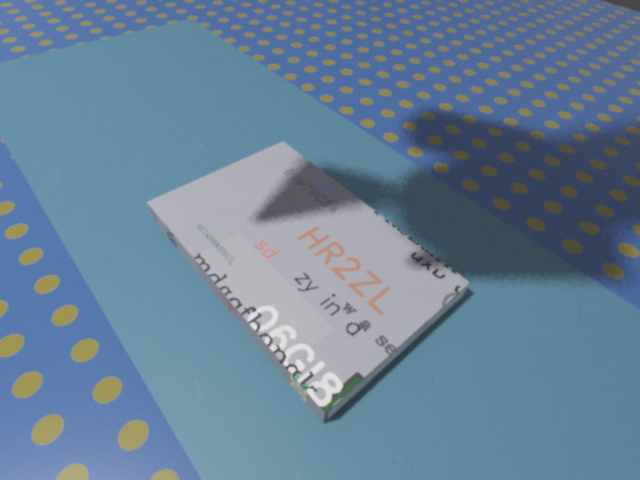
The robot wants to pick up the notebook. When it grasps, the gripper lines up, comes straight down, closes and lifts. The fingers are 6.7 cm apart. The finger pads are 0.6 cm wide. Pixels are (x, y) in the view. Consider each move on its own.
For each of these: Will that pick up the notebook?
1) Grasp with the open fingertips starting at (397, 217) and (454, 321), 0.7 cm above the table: No.
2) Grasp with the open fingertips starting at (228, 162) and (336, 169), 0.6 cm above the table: No.
